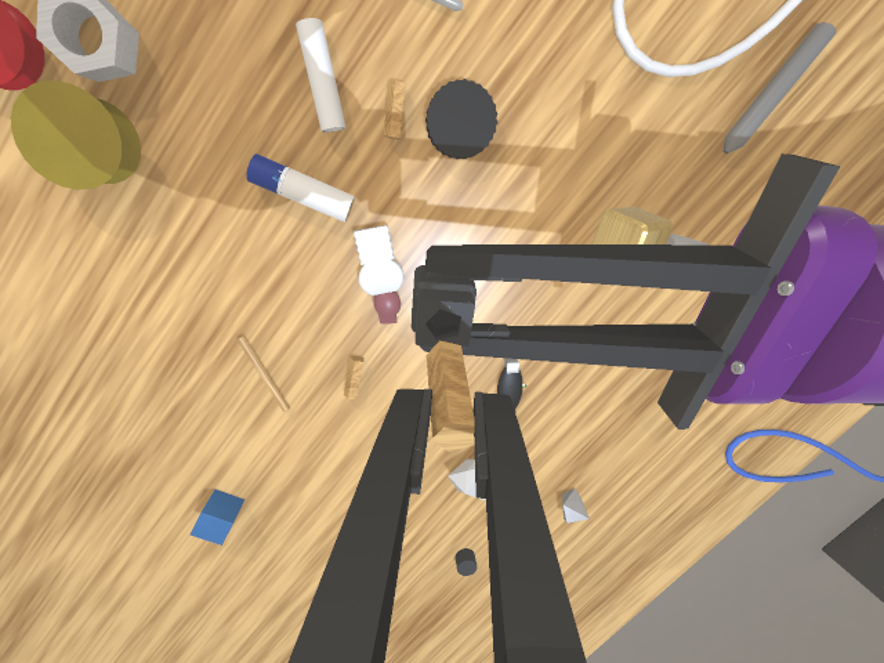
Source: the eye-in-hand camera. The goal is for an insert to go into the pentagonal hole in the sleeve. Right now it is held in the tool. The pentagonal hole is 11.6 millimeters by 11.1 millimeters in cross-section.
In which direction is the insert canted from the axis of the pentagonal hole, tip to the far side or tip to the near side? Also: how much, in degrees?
3.7° to the near side

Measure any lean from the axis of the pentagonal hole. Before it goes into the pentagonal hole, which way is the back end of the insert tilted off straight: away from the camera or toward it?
The back end is tilted 3.7° away from the camera.

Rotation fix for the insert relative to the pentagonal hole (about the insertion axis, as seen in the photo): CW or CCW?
CW

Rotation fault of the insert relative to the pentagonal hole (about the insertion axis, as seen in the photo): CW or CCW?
CCW

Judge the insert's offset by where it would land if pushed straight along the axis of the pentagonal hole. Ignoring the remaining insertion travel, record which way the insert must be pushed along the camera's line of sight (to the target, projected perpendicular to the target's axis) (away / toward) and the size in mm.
Toward, 5 mm

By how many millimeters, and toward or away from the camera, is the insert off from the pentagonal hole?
5 mm away from the camera.

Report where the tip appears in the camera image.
[445, 354]

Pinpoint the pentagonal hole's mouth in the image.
[444, 325]

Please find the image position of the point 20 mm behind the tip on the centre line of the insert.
[451, 402]

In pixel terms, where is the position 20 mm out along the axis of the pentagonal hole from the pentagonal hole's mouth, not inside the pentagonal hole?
[447, 363]

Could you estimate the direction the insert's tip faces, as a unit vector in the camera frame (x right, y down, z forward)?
[-0.08, -0.60, 0.80]

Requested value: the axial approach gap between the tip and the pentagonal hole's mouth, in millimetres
9

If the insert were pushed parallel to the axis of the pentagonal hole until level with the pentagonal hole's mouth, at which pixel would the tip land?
[444, 339]

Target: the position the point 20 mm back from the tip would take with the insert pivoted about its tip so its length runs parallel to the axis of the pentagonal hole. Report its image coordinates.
[448, 398]
